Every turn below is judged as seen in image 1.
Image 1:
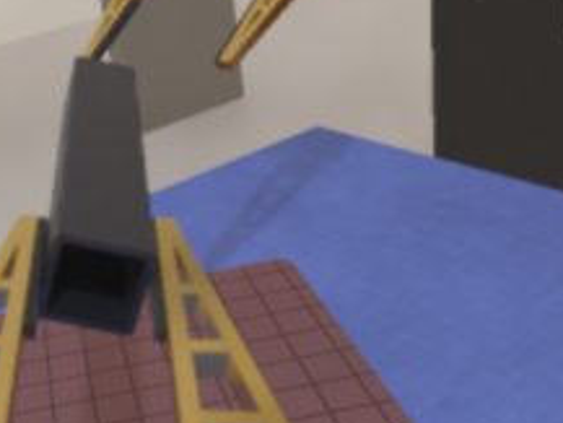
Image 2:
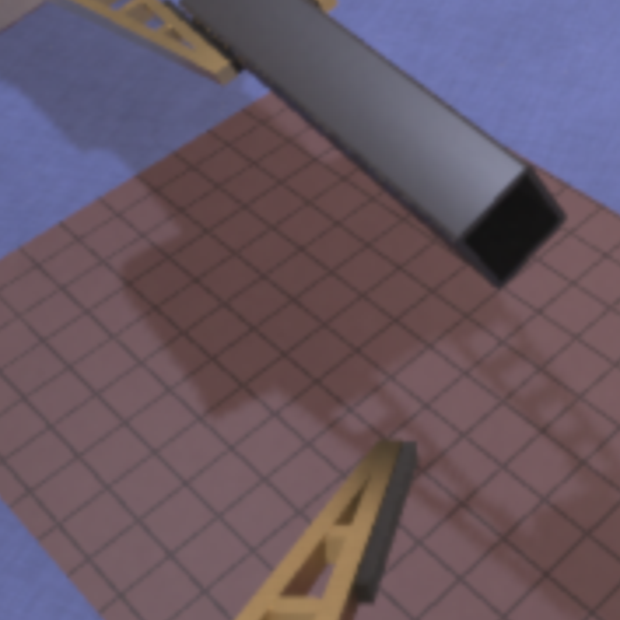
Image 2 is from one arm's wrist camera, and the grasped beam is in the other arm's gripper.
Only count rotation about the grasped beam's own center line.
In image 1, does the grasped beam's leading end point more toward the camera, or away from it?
Away
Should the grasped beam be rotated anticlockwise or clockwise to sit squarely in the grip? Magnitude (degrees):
Anticlockwise, 12°
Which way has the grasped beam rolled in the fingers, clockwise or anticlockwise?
Clockwise
